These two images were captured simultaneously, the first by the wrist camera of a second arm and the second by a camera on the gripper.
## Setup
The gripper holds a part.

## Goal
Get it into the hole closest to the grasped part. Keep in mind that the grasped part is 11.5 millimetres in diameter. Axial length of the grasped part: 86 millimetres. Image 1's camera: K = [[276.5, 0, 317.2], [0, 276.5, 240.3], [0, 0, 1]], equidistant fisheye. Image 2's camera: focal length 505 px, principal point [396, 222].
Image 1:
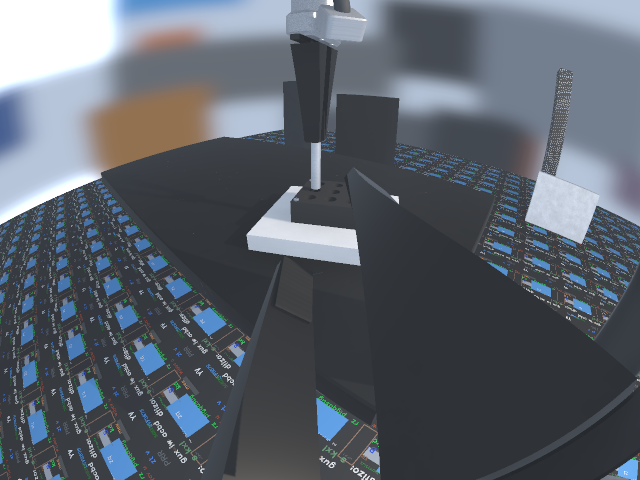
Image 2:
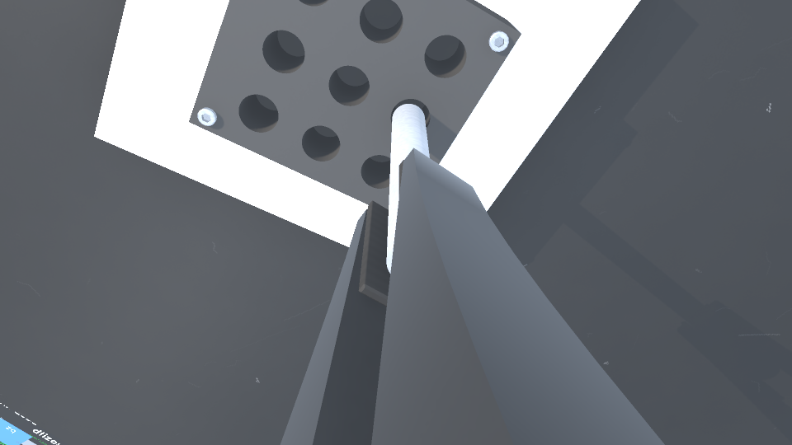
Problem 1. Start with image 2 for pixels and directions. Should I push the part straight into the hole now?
Yes. It's lined up and straight, so guide it straight in.
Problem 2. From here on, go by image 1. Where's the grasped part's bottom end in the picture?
[315, 187]
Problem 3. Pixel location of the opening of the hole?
[315, 190]
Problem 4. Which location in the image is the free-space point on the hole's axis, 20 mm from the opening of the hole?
[315, 174]
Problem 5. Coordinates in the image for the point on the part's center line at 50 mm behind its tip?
[315, 148]
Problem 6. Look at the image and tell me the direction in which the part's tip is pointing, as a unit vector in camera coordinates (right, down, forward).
[-0.01, 0.86, 0.52]
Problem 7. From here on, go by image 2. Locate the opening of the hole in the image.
[410, 118]
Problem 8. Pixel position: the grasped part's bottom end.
[408, 119]
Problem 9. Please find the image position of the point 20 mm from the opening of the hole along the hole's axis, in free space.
[411, 139]
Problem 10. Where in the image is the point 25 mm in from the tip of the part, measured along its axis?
[409, 147]
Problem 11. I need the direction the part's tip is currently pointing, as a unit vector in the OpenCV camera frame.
[0.01, -0.52, 0.86]
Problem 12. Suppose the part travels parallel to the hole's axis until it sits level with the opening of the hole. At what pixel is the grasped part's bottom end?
[408, 116]
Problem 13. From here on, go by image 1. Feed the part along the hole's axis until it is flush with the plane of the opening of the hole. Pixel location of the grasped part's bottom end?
[315, 190]
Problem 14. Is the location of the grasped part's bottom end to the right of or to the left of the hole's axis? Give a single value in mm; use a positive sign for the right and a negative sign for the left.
0.9
